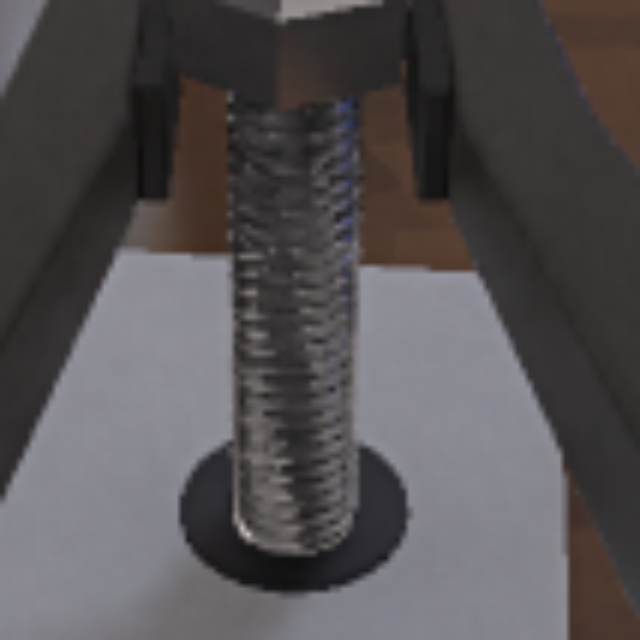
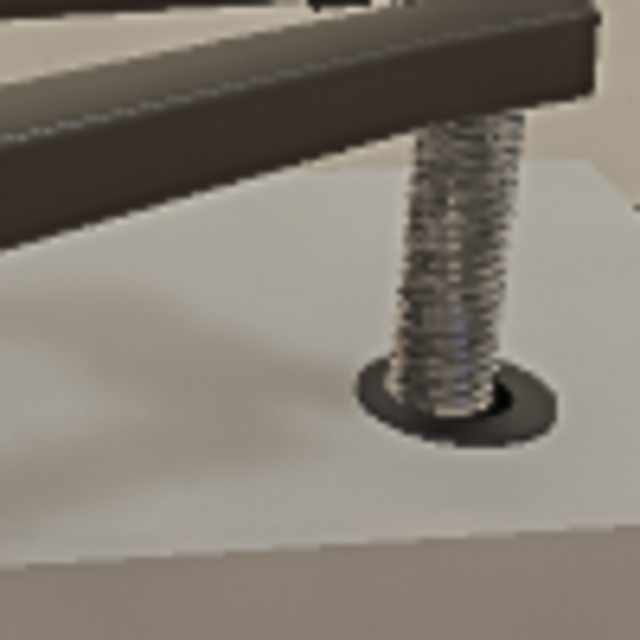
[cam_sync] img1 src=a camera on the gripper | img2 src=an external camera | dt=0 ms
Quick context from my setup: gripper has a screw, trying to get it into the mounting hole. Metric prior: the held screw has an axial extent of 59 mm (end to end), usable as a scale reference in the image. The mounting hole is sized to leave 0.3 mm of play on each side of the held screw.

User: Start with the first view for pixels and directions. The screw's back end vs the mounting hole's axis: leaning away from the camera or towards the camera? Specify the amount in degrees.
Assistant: 0°
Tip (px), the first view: [294, 516]
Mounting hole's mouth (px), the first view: [294, 501]
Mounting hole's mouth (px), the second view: [456, 393]
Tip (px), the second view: [439, 394]
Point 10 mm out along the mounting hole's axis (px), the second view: [465, 313]
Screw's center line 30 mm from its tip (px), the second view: [466, 150]
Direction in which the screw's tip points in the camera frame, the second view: [-0.02, 0.94, 0.33]
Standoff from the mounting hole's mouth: 0.2 mm
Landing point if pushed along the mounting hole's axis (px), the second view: [439, 395]
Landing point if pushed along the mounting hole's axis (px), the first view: [294, 517]

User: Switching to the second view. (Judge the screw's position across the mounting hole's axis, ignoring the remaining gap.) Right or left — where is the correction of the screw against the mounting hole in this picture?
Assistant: Right

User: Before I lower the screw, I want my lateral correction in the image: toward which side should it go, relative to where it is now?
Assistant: The right.
